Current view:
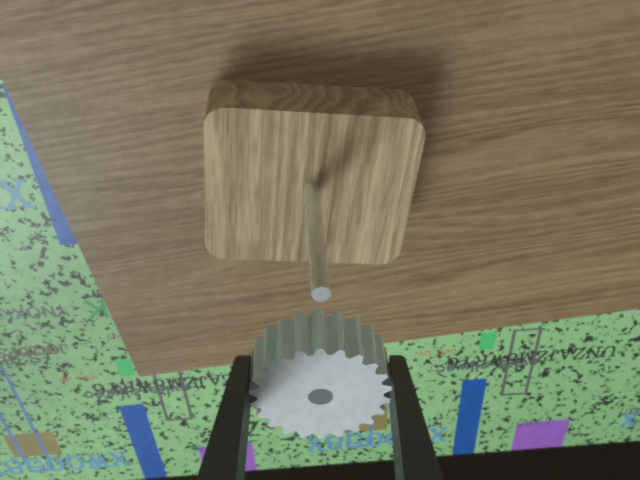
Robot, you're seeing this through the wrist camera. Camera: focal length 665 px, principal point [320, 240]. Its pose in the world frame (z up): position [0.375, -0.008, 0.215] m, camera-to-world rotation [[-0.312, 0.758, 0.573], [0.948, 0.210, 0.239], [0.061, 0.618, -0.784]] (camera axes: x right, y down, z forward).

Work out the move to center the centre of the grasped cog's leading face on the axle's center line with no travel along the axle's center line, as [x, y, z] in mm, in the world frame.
[5.9, 4.4, 0.0]

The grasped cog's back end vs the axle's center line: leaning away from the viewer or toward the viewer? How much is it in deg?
1° away

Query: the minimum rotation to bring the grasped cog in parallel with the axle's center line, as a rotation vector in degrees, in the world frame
[-1, -1, 0]

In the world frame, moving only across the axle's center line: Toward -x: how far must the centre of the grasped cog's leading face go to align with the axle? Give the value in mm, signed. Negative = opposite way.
-5.9

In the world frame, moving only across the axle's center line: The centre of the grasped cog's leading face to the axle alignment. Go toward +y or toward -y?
+y

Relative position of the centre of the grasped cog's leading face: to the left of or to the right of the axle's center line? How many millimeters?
1.9 mm left

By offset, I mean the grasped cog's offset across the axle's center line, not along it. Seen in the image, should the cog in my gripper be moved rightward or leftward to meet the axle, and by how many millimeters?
Rightward, 1.9 mm

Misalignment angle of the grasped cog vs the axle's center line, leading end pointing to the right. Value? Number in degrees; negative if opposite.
+2

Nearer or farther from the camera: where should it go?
farther

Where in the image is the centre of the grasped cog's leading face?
[319, 357]

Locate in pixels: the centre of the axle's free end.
[321, 294]

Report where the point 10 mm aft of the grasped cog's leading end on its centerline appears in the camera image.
[320, 391]

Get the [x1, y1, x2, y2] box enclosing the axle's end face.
[311, 287, 331, 301]

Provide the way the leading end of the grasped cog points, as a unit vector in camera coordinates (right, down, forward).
[-0.03, -0.63, 0.77]

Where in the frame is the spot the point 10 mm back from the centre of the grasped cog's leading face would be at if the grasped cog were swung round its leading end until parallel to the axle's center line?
[321, 390]

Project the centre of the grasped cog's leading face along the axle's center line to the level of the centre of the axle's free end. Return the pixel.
[312, 275]
